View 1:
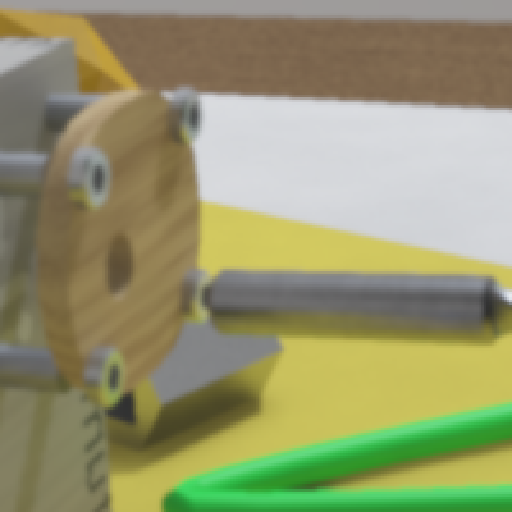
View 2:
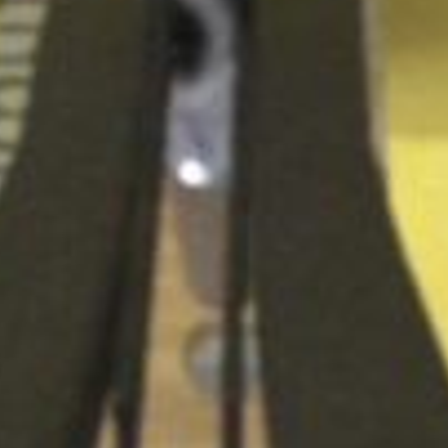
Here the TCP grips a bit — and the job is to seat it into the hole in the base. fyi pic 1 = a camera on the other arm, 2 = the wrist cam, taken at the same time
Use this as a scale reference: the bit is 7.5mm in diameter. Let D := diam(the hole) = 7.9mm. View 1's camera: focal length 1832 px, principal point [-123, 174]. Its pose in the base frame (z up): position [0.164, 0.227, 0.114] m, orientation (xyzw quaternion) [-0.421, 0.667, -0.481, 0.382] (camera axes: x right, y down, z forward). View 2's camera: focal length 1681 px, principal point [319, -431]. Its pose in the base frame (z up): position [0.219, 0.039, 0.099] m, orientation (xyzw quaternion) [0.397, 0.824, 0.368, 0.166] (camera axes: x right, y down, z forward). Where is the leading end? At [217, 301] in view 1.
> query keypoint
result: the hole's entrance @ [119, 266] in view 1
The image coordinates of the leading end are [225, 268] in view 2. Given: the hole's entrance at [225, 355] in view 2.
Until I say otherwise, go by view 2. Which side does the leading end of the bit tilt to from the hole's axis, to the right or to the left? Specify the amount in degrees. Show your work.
Leading end at [225, 268]
30 mm back along its center line: [212, 134]
If it were straight, that would be at [213, 115]
The difference has a component of 3.0 px to the left
At about 13.77 px/mm, that's 3.0 / 13.77 = 0.2 mm
Its tail end leans asin(0.2 / 30) = 0° that way
Answer: 0 degrees
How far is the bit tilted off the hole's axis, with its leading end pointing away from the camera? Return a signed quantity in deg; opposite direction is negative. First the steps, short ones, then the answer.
If it were straight, the bit would be seen about 20° from end-on
It's seen about 18° from end-on
Its tail end leans 20 - 18 = 2° nearer to the camera, so its leading end points further from the camera
Answer: +2
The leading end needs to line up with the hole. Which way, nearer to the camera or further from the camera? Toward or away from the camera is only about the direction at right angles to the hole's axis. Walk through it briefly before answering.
View 2: leading end at [225, 268], hole at [225, 355]
View 1: leading end at [217, 301], hole at [119, 266]
Let g be the gap along the axis, d the offset away from view 2's camera, and s the offset to the right in view 2
s ≈ 0.6 mm
In view 2 it looks 6.7 mm out along the axis: 0.3 g + 0.95 d - 0.01 s = 6.7
In view 1 it looks 11.2 mm out along the axis: 0.92 g + 0.17 d - 0.36 s = 11.2
Solving: g = 11.8 mm, d = 3.3 mm
Answer: Nearer
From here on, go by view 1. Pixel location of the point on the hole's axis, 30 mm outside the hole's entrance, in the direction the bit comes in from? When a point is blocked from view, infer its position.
[374, 284]
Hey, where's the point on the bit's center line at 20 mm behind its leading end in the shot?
[392, 307]
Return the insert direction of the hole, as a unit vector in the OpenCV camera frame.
[-0.85, -0.04, 0.52]
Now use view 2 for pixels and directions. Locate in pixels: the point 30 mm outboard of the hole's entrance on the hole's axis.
[214, 225]
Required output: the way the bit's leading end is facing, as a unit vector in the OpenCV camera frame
[-0.01, 0.64, 0.77]
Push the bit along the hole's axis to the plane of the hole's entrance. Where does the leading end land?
[229, 317]
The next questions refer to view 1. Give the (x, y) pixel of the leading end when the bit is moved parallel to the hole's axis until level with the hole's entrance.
[120, 293]
